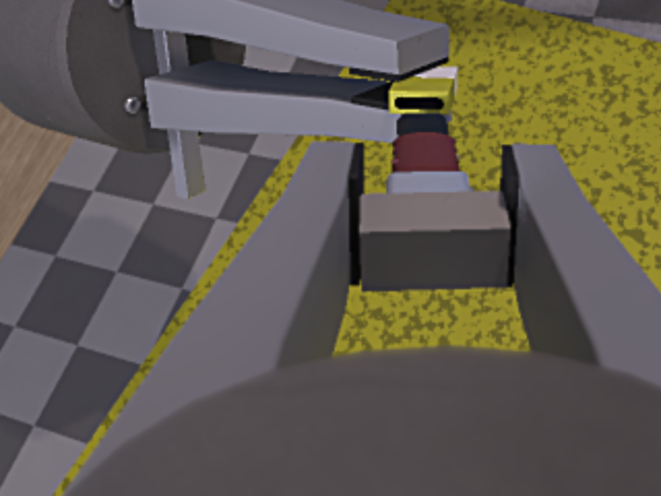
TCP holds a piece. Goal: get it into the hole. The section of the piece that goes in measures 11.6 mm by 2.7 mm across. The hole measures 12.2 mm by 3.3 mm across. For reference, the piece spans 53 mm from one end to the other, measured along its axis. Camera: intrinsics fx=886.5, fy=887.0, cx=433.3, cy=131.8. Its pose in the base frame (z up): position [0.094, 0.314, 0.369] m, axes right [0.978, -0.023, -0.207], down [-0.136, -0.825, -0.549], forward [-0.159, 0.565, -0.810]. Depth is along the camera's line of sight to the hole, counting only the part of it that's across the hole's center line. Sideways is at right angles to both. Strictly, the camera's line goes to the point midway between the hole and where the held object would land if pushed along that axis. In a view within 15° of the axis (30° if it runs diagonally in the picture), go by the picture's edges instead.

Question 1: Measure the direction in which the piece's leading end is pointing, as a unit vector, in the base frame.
[-0.13, 0.90, -0.41]
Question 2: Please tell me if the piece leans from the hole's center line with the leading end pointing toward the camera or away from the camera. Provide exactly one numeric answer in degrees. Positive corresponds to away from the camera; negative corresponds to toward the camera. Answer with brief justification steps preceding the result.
Leading end at (421, 116)
50 mm back along its center line: (434, 250)
If it were straight, that would be at (385, 207)
The difference has a component of 24.6 px away from the camera
At about 4.97 px/mm, that's 24.6 / 4.97 = 4.9 mm
Its back end leans asin(4.9 / 50) = 6° that way, so its leading end points toward the camera
Answer: -6
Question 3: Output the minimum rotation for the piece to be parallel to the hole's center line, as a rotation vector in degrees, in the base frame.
[-12, -5, -6]
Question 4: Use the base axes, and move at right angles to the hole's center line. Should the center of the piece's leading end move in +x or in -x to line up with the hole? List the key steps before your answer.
Move right ≈ -1.8 mm, along [0.85, -0.32, -0.42]
Move away from the camera ≈ 1.4 mm, along [-0.53, -0.50, -0.69]
x: -1.8 × 0.85 + 1.4 × -0.53 = -2.3 mm
Answer: -x
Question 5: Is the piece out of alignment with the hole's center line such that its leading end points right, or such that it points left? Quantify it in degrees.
Left, 13 degrees
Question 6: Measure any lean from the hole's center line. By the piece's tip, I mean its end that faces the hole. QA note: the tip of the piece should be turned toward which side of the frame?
Right
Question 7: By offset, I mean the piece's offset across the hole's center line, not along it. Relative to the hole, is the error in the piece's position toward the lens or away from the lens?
Toward the lens
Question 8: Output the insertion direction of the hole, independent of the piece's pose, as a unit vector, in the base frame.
[0.01, 0.80, -0.59]
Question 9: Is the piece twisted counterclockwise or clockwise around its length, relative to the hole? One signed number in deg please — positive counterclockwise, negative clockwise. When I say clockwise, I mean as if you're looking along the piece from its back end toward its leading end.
-2
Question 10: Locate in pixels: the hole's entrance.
(418, 103)
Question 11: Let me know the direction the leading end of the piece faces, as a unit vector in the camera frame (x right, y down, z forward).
[-0.06, -0.50, 0.86]
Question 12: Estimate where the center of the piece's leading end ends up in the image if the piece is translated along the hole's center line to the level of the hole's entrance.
(427, 101)
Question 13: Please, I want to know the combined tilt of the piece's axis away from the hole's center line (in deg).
14 degrees
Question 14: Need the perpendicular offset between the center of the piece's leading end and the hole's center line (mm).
2.3 mm
